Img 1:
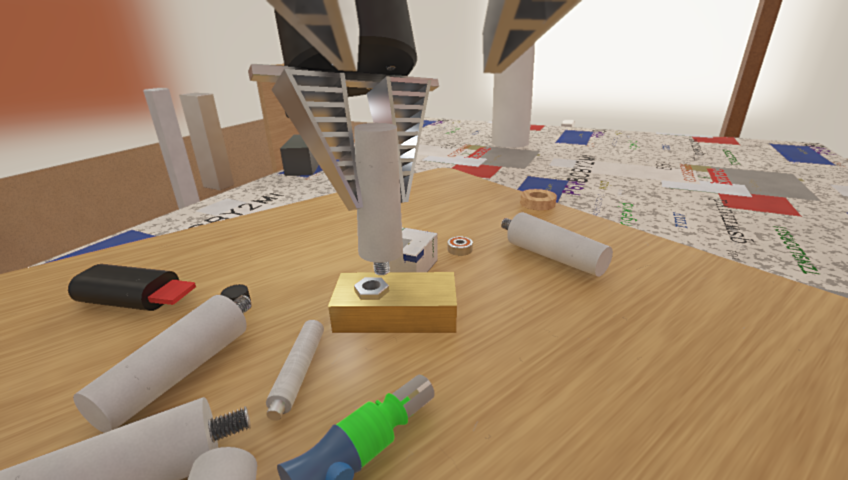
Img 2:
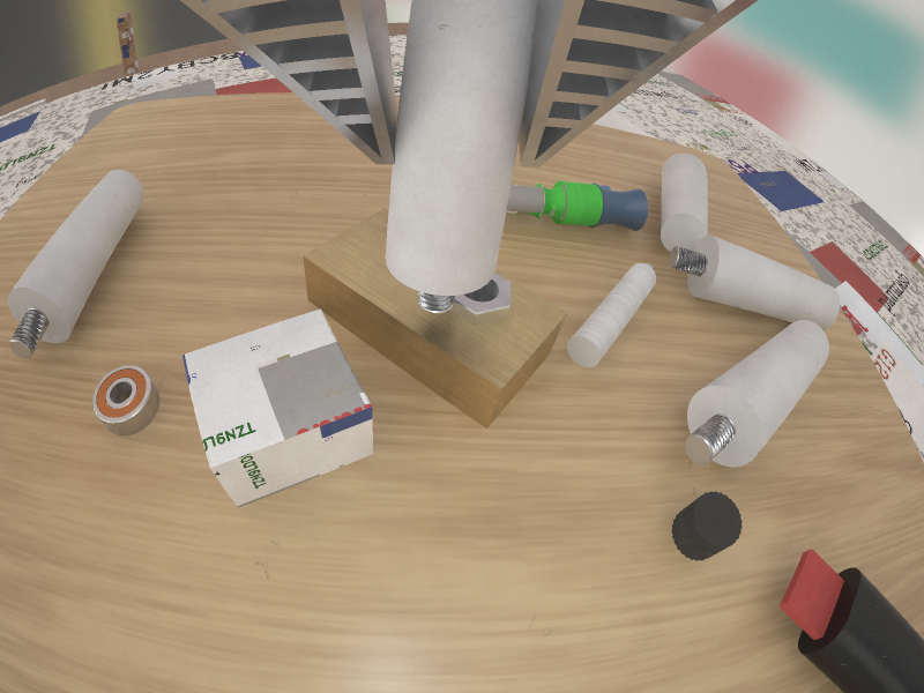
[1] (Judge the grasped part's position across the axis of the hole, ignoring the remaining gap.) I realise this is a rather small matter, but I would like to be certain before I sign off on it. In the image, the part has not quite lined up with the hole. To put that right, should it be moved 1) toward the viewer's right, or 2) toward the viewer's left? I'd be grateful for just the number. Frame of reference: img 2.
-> 1
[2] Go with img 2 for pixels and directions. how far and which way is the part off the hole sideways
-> 11 mm left
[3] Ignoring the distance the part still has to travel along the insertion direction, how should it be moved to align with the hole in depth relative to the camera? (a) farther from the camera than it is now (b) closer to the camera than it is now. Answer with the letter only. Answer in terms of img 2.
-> a
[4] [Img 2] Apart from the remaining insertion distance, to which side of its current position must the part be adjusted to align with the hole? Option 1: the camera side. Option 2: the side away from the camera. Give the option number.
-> 2
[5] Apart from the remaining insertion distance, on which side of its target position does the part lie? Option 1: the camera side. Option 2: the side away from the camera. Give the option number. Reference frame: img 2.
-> 1
